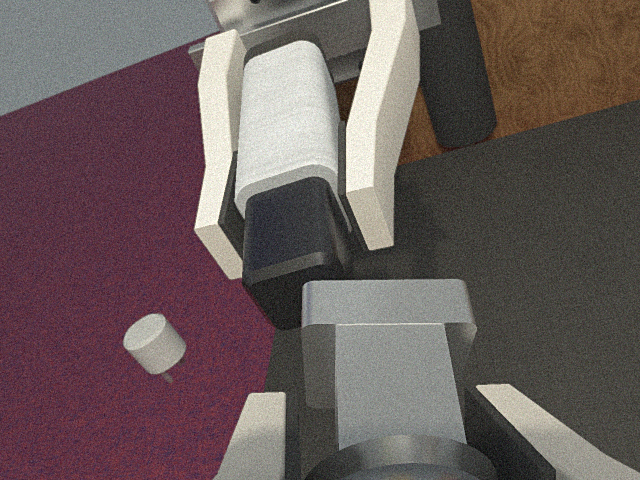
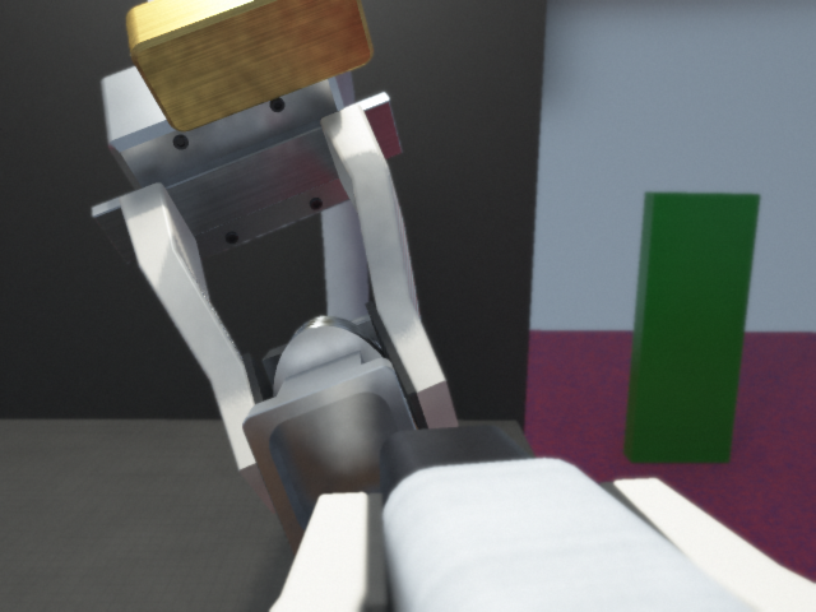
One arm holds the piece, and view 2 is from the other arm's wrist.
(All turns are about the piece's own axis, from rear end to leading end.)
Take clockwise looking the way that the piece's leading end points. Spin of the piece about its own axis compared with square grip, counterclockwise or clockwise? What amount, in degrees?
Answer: counterclockwise, 2.2°
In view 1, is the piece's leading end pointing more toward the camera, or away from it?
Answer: away
